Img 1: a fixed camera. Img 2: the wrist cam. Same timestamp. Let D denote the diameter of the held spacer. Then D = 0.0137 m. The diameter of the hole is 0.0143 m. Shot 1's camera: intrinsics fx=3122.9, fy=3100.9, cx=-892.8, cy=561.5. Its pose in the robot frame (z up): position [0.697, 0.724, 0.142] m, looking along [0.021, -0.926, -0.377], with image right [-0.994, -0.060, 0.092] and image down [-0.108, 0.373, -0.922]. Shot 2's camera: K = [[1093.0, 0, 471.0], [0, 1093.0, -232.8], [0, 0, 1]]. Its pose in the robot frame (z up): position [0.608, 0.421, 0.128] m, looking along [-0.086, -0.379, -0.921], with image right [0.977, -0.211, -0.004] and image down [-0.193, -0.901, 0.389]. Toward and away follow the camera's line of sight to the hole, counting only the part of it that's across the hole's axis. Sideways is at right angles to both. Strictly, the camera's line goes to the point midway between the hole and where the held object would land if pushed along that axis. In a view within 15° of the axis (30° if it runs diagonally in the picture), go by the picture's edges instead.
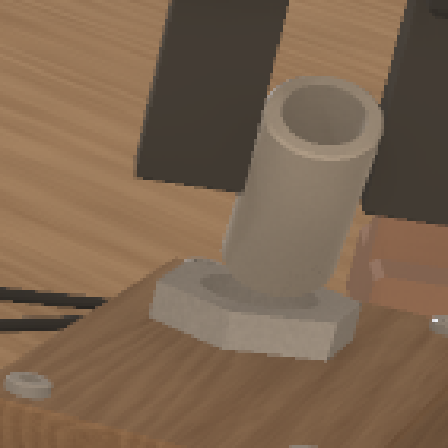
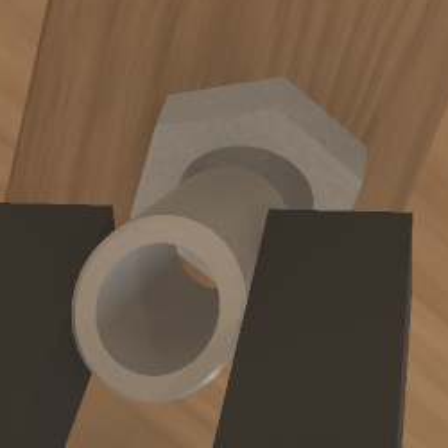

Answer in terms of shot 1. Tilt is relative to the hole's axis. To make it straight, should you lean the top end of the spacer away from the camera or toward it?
away

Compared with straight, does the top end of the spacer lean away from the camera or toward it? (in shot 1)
toward

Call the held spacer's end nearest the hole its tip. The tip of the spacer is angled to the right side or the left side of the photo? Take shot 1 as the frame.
It is angled to the left side.

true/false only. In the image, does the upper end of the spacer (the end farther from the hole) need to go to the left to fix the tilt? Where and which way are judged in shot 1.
true

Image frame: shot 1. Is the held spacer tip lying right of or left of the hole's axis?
Right

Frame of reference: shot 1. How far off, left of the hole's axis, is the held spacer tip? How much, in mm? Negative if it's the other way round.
-1.2
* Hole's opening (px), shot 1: (259, 291)
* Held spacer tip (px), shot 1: (278, 254)
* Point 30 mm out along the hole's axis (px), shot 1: (316, 57)
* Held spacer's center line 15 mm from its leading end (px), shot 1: (305, 174)
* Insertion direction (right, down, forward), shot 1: [-0.09, 0.92, 0.38]
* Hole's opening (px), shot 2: (245, 199)
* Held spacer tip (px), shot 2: (224, 237)
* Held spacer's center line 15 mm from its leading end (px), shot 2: (189, 274)
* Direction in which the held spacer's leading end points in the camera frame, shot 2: [-0.02, 0.20, 0.98]
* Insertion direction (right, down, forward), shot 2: [0.00, -0.39, 0.92]
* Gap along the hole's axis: 5.0 mm
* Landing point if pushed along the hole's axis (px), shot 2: (234, 200)
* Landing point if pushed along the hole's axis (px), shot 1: (269, 292)
